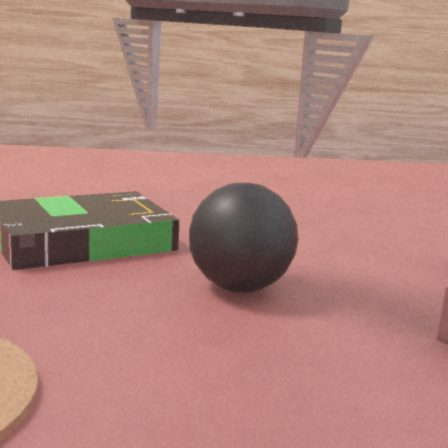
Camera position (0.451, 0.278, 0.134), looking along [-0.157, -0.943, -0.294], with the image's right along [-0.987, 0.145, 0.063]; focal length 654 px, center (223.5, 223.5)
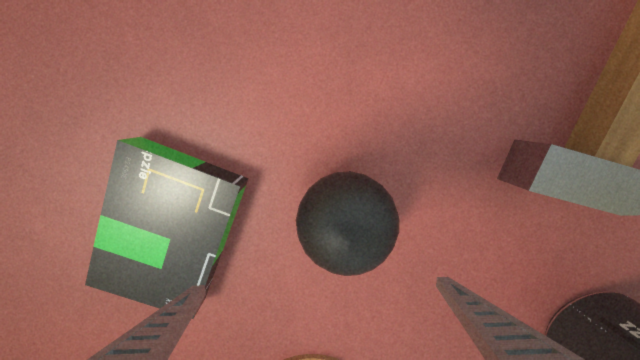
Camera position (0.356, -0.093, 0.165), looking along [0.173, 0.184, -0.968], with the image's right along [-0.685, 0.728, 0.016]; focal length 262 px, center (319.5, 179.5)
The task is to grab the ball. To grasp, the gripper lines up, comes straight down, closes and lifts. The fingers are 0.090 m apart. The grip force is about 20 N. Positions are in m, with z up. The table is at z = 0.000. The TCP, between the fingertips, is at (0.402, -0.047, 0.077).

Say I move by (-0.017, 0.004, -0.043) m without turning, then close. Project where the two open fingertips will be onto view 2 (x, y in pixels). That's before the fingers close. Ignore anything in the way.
(263, 221) and (430, 216)

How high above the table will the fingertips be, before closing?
0.034 m

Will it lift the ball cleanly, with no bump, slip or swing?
Yes.

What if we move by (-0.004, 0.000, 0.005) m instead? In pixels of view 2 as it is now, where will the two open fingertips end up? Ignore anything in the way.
(206, 291) and (451, 283)

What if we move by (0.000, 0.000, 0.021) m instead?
(177, 334) and (466, 324)

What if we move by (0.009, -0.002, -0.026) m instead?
(212, 263) and (395, 257)

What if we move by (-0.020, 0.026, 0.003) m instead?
(289, 301) and (522, 293)

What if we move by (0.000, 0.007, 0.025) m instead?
(188, 358) and (488, 347)

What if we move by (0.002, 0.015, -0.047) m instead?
(257, 254) and (414, 248)

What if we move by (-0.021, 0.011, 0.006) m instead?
(259, 281) and (508, 273)
